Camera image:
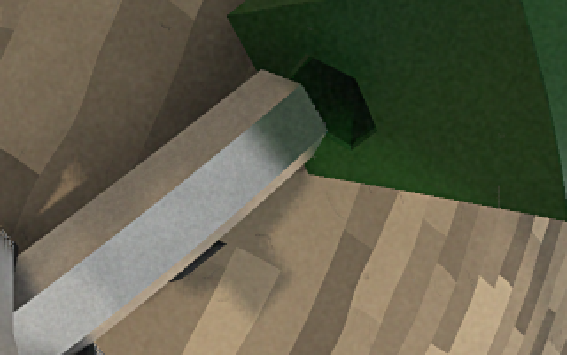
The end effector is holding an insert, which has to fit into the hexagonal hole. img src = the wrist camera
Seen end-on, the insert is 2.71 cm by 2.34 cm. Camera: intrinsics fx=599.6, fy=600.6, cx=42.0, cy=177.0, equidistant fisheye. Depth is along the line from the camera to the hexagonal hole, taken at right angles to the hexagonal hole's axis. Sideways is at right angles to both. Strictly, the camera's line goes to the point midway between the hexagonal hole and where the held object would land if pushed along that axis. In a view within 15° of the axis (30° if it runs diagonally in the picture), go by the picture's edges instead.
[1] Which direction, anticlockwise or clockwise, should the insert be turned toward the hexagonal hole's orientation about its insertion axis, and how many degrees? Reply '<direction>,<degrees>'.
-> clockwise,11

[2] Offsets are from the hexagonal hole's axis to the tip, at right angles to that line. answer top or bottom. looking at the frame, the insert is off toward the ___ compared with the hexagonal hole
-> top

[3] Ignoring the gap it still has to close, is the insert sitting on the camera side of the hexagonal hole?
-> No

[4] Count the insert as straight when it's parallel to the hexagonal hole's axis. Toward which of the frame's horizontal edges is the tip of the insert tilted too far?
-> Toward the bottom edge

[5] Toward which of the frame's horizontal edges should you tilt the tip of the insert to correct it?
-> Toward the top edge
